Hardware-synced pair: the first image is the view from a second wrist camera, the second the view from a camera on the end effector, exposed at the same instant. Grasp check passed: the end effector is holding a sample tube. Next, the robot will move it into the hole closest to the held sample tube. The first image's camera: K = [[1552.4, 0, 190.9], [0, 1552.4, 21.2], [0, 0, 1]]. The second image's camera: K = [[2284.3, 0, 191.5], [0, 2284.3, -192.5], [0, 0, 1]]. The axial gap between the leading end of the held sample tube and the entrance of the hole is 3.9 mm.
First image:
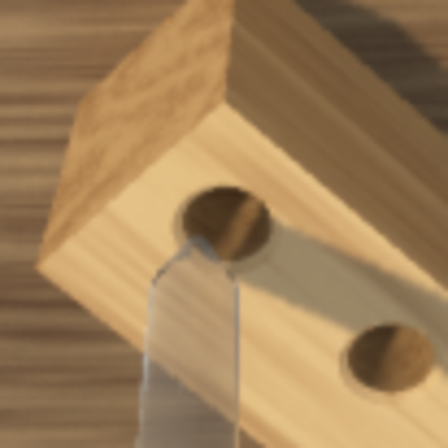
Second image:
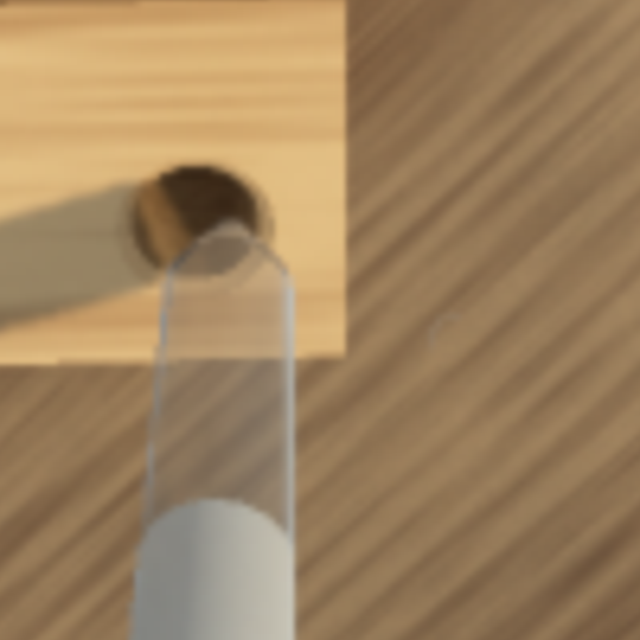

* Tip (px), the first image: (196, 244)
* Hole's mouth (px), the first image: (227, 229)
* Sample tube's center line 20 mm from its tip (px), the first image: (191, 365)
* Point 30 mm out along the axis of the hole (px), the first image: (212, 406)
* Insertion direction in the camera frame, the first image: [0.07, -0.45, 0.89]
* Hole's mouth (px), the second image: (195, 230)
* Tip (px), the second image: (231, 233)
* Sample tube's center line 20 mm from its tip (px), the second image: (224, 380)
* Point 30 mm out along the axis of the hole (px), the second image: (203, 457)
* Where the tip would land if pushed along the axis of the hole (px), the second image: (229, 208)
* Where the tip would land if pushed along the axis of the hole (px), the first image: (198, 224)

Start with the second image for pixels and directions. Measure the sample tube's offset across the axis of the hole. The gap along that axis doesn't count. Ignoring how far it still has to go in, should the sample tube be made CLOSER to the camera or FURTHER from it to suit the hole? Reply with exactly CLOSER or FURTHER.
FURTHER

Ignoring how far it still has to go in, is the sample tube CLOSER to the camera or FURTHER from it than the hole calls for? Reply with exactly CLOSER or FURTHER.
CLOSER

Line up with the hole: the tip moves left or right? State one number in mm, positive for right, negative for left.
-3

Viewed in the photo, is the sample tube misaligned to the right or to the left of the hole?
Right

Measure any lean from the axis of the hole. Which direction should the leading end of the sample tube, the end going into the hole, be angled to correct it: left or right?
left

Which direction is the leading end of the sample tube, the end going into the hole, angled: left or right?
right

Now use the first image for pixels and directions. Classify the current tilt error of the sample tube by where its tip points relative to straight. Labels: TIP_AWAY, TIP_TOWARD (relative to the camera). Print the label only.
TIP_TOWARD

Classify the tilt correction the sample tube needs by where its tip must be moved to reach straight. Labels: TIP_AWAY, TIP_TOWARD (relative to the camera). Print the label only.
TIP_AWAY

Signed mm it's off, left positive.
3 mm

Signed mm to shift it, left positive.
-3 mm
